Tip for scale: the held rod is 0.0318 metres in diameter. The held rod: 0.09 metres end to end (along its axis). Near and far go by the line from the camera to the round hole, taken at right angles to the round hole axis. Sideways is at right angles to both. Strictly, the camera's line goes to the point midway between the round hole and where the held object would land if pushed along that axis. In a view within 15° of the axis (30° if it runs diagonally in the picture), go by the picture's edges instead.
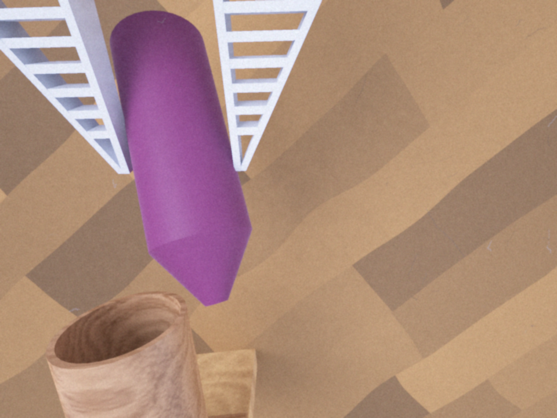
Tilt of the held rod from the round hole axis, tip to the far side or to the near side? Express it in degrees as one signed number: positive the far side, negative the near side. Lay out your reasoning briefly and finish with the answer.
If it were straight, the held rod would be seen about 62° from end-on
It's seen about 87° from end-on
Its back end leans 87 - 62 = 25° to the far side, so its tip points to the near side
=> -25

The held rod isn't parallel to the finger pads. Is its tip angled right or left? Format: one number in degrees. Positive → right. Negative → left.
14

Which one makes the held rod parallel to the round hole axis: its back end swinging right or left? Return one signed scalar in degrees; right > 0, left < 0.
-1
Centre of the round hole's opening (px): (122, 322)
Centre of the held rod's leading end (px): (216, 303)
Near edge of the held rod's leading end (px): (218, 303)
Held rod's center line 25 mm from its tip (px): (199, 223)
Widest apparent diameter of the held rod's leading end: 24 px
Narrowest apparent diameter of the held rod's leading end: 1 px
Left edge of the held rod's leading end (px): (205, 306)
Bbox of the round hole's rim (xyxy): [54, 293, 180, 363]
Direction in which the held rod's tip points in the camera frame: [0.26, 0.95, -0.19]
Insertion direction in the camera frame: [0.10, 0.97, 0.22]
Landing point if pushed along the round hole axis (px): (218, 310)
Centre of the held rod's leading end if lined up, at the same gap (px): (120, 314)
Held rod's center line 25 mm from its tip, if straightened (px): (203, 223)
